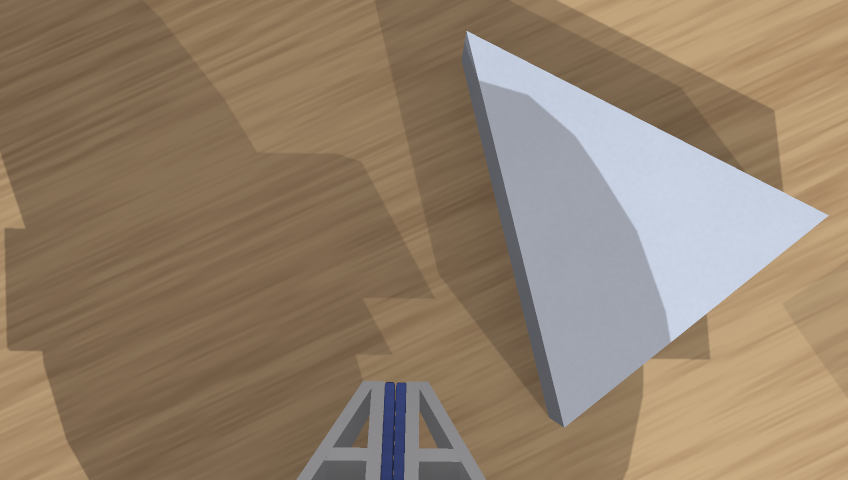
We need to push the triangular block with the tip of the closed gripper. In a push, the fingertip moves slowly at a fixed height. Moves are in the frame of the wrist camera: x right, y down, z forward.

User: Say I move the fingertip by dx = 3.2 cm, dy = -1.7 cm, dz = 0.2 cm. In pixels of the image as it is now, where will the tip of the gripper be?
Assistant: (577, 291)

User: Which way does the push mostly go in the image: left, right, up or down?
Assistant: right

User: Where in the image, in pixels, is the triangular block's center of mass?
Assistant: (608, 226)

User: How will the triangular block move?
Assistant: It slides, and turns counterclockwise by about 25° (seen from above).
